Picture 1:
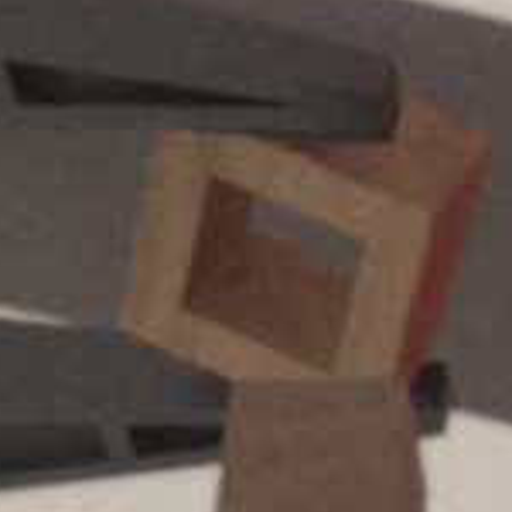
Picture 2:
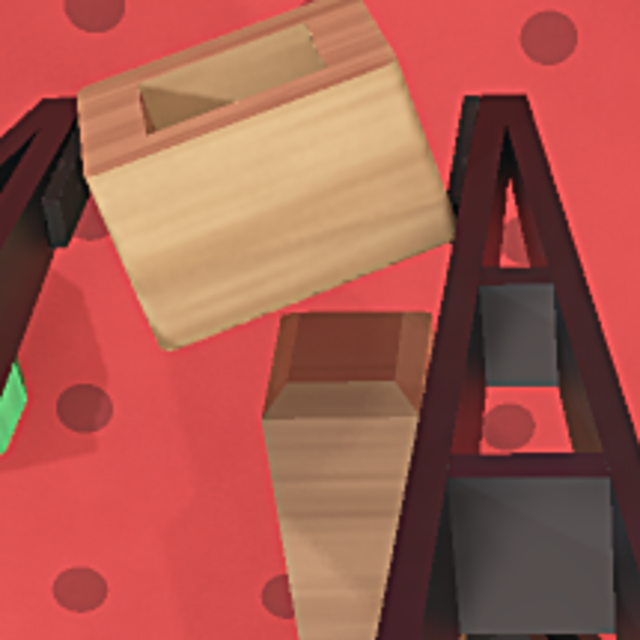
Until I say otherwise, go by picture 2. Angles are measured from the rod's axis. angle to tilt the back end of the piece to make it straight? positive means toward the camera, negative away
+17.6°
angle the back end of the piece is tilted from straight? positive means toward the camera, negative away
-17.6°
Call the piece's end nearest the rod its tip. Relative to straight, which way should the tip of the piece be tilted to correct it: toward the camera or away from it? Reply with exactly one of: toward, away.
away
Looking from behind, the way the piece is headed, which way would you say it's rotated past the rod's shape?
Counterclockwise.
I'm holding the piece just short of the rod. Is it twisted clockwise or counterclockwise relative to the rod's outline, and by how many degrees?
Counterclockwise, 17.8 degrees.
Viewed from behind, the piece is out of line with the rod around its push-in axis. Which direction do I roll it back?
Clockwise
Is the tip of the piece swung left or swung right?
It's swung right.
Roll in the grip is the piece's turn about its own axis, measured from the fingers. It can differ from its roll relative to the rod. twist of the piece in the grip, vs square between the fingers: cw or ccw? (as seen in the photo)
ccw
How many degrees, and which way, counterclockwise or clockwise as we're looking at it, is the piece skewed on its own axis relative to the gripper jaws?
16.5 degrees counterclockwise
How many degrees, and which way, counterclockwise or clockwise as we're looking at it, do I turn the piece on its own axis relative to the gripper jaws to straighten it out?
16.5 degrees clockwise
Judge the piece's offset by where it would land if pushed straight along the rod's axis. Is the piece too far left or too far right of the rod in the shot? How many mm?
Left, 3 mm
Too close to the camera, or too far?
Too close.
